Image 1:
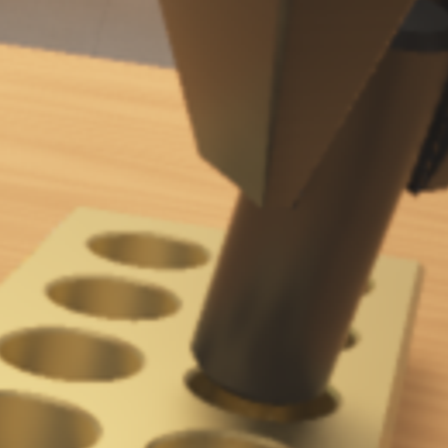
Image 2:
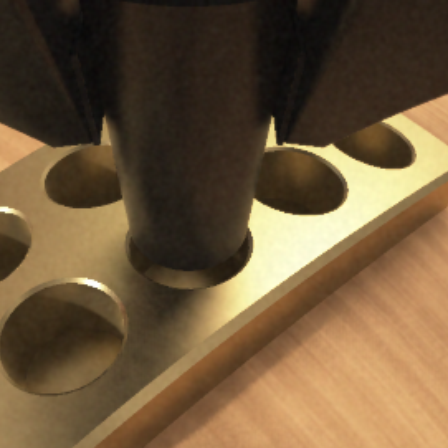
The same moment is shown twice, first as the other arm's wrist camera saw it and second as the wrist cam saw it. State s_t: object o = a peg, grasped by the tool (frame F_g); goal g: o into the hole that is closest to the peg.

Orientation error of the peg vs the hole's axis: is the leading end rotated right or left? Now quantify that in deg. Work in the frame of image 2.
0°
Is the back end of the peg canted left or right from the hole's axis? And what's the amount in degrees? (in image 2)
0°
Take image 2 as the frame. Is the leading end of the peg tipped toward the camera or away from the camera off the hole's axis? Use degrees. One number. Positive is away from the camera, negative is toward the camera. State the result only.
+12
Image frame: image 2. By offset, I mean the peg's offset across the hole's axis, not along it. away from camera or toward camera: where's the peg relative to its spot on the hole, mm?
away from camera, 2.0 mm
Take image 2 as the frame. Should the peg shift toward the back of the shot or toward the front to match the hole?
Toward the front
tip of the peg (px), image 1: (255, 372)
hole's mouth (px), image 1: (262, 389)
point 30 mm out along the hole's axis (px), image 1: (295, 202)
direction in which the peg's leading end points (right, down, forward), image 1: [-0.17, 0.78, 0.60]
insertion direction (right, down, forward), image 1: [-0.07, 0.89, 0.45]
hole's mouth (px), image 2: (189, 240)
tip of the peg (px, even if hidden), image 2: (188, 226)
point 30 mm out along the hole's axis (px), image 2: (189, 114)
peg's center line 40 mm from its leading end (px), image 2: (188, 71)
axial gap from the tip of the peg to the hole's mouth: 2.1 mm
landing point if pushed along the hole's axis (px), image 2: (188, 233)
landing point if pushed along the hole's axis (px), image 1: (253, 384)
